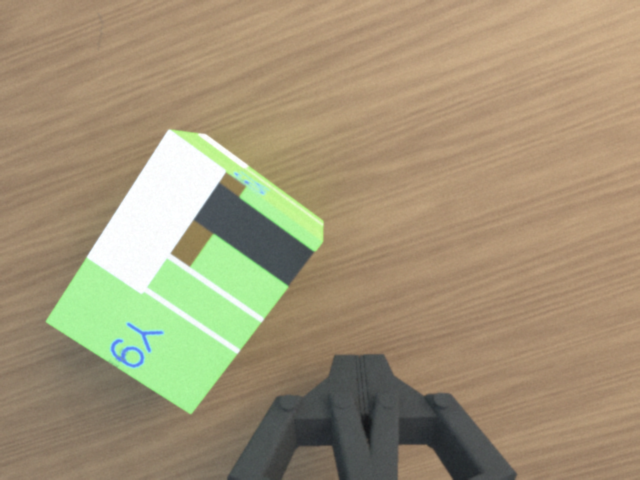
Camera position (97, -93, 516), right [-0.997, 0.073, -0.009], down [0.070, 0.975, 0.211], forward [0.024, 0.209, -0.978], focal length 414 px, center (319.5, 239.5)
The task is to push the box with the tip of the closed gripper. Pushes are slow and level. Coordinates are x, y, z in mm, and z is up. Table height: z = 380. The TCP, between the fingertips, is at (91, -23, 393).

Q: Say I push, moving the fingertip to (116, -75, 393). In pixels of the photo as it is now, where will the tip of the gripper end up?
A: (264, 218)

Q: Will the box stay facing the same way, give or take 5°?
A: No

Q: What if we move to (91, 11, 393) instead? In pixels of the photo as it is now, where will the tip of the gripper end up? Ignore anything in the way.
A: (363, 458)
